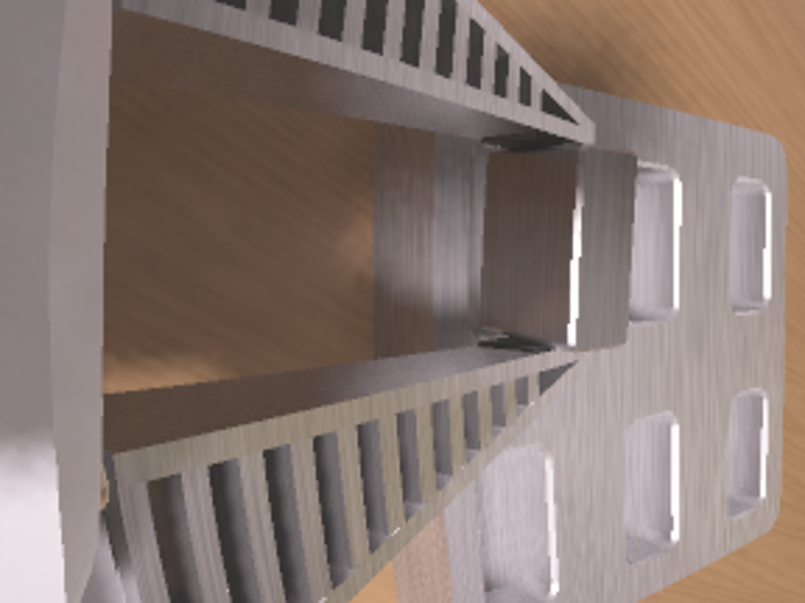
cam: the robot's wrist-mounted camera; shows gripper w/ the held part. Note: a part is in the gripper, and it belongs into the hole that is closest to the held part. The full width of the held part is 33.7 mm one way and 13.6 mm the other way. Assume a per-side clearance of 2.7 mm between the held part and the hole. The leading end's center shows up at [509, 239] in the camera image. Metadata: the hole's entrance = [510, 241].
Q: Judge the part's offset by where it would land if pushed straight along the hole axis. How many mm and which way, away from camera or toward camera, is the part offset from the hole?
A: 7.3 mm toward the camera.
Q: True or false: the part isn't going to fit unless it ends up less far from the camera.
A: False
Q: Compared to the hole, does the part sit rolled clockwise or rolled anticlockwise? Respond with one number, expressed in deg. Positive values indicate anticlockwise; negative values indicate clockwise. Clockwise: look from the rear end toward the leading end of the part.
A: 0
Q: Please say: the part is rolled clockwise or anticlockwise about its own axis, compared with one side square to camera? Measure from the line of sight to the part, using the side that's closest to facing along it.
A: anticlockwise
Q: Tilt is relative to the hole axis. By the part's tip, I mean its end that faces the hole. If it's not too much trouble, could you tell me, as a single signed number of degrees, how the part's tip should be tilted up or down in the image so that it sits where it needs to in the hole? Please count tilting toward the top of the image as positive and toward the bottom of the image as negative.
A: -4°
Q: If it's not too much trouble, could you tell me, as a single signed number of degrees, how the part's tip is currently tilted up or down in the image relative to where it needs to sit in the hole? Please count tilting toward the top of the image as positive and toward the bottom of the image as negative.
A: +4°
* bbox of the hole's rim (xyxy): [473, 143, 547, 338]
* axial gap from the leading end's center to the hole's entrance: 9.5 mm
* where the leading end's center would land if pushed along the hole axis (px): [481, 240]
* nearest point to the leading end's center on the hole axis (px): [539, 240]
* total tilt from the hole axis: 4°
